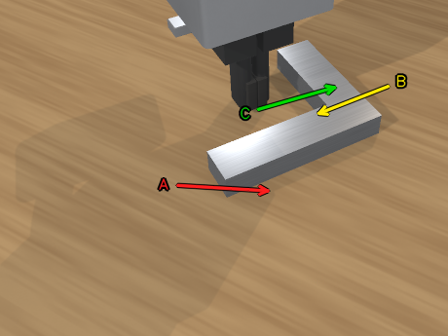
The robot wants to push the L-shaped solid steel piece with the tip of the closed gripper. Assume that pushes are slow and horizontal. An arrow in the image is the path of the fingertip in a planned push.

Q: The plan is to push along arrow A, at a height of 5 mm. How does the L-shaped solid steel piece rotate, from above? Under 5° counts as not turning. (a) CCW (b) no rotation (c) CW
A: a
